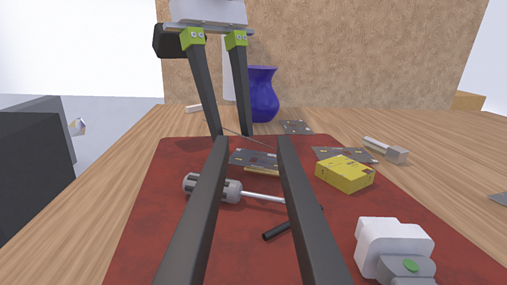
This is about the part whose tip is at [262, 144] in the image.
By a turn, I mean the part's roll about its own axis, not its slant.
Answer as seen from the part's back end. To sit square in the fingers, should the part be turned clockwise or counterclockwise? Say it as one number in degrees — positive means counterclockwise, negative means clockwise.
-28

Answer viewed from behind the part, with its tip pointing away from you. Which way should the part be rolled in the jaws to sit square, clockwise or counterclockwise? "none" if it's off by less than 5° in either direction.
Clockwise

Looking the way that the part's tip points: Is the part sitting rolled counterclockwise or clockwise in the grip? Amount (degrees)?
Counterclockwise, 28°
